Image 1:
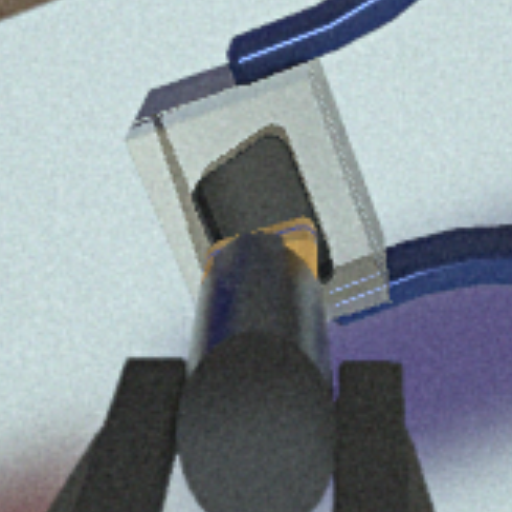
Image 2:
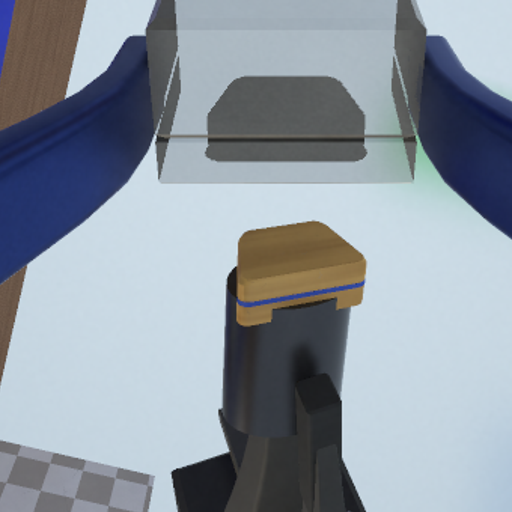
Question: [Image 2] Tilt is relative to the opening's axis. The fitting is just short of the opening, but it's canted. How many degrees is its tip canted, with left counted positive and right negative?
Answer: -3°
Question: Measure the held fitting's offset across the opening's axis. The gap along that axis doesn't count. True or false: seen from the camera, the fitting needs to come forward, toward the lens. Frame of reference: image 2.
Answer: False
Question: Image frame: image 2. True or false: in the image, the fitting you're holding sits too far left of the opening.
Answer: False
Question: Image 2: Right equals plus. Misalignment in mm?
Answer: 1 mm
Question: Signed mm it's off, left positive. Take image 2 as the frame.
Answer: -1 mm
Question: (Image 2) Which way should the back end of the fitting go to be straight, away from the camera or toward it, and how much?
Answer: Away from the camera, 4 degrees.
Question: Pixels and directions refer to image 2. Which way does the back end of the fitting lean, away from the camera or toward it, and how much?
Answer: Toward the camera, 4 degrees.
